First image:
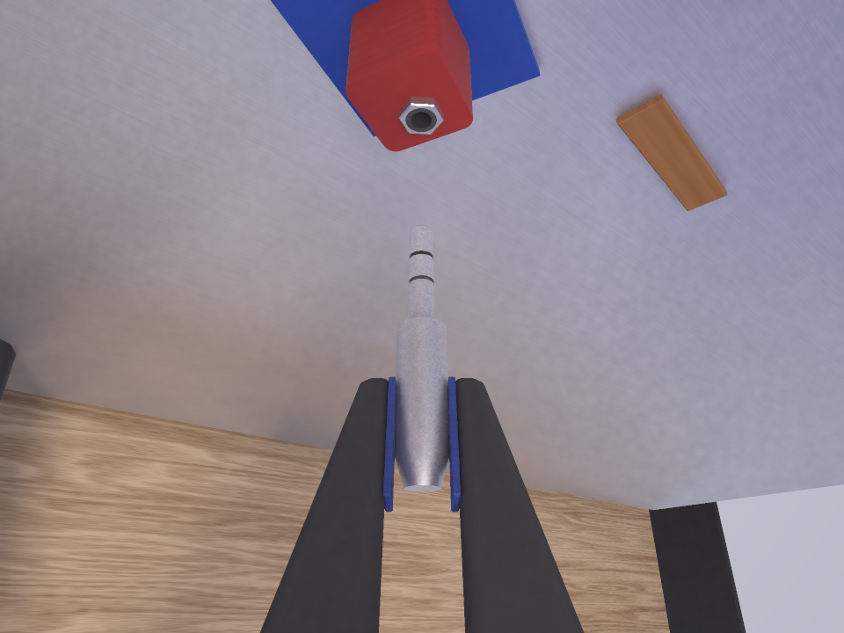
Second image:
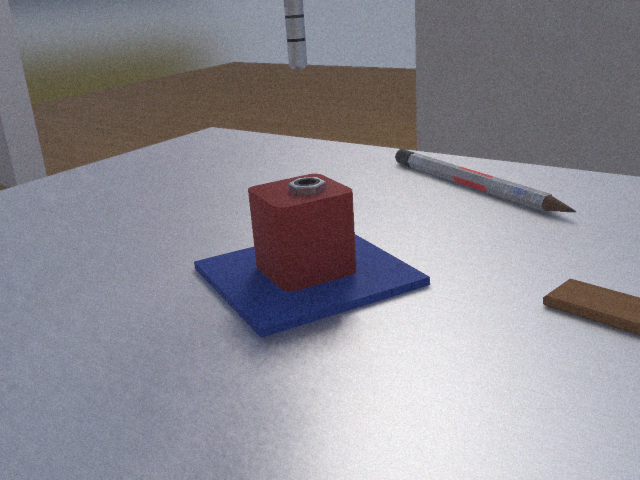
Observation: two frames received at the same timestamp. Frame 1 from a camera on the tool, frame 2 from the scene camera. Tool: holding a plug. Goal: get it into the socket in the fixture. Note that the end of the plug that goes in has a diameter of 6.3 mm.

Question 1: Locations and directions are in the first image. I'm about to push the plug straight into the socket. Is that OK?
Yes. It's lined up and straight, so guide it straight in.
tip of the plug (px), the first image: (421, 229)
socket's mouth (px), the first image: (421, 120)
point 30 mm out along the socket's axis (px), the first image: (421, 198)
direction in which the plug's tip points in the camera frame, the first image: [0.00, -0.89, 0.46]
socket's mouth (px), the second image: (307, 182)
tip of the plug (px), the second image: (298, 68)
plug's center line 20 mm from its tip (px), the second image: (293, 6)
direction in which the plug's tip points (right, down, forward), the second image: [0.06, 0.92, 0.38]
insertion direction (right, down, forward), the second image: [0.07, 0.92, 0.38]
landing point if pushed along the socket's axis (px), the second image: (307, 182)
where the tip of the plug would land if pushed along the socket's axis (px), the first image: (421, 120)
